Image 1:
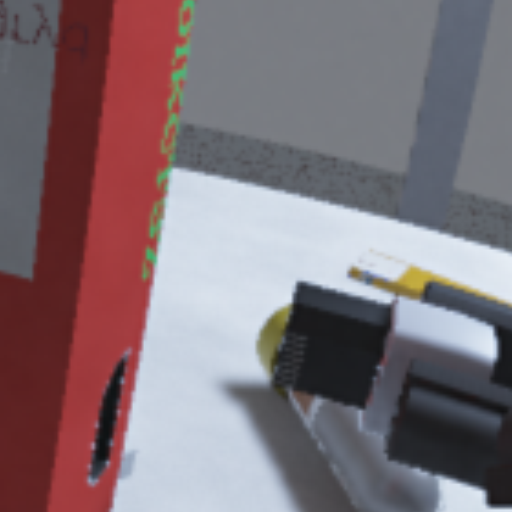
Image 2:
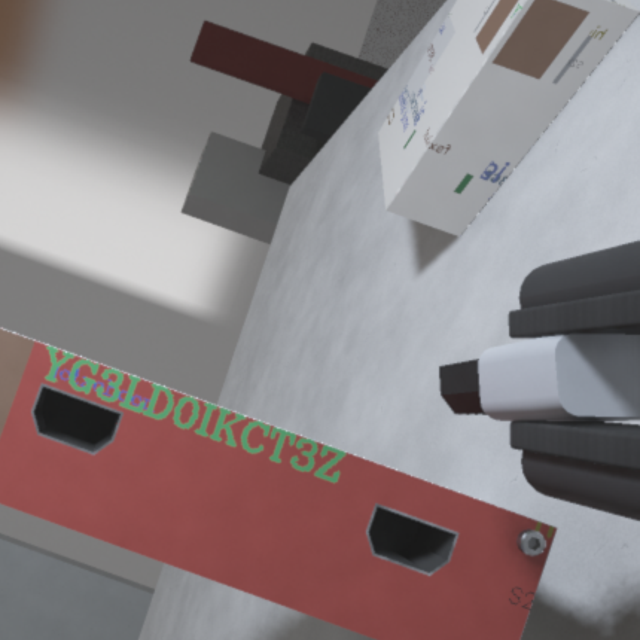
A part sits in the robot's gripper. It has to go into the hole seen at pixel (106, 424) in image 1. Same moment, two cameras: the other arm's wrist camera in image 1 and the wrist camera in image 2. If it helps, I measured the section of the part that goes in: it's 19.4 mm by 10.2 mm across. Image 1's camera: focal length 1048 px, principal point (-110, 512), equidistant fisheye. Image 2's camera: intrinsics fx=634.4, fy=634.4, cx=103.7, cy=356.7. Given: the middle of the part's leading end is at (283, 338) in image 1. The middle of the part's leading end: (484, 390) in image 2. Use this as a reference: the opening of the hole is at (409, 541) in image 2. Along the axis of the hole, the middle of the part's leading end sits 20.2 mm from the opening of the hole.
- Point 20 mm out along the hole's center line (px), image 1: (231, 463)
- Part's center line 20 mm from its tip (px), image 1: (390, 367)
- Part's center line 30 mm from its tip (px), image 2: (599, 378)
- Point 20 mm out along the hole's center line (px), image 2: (454, 566)
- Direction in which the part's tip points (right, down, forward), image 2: [-0.04, 0.12, 0.99]
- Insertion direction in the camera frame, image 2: [0.00, 0.03, 1.00]
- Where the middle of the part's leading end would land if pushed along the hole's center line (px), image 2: (434, 388)
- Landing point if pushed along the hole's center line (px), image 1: (175, 307)
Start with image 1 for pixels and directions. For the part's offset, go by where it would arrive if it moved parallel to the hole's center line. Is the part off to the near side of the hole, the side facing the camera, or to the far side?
far
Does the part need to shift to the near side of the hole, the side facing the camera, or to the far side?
near
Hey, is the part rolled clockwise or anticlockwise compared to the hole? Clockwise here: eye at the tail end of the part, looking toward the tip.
Anticlockwise
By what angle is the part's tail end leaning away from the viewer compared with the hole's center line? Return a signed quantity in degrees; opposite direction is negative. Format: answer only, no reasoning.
5.2
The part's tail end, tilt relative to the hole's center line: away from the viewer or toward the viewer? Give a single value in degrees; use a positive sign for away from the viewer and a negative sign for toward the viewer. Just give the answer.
5.2
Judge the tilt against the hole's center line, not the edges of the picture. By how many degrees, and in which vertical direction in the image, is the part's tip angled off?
2.1° down
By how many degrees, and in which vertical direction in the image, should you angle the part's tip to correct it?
2.1° up
